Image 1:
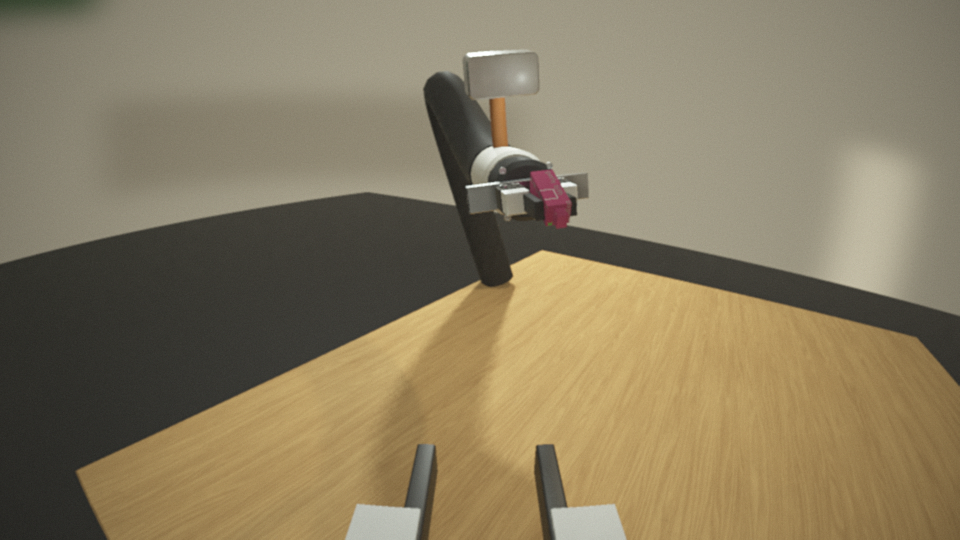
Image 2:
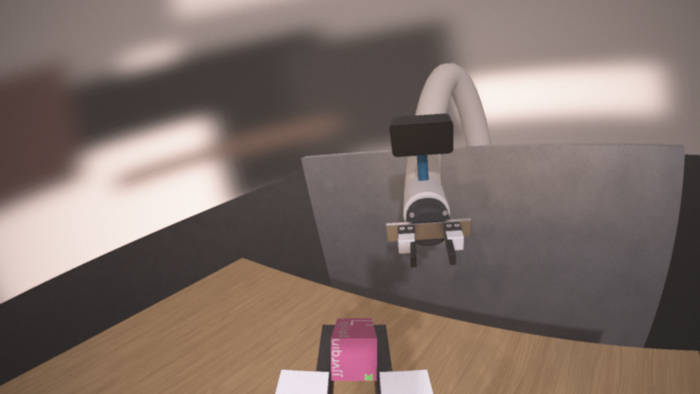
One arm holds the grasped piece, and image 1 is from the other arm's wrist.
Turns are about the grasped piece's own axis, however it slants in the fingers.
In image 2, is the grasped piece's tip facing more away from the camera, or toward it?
Away

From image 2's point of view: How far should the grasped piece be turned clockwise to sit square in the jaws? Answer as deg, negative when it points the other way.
0
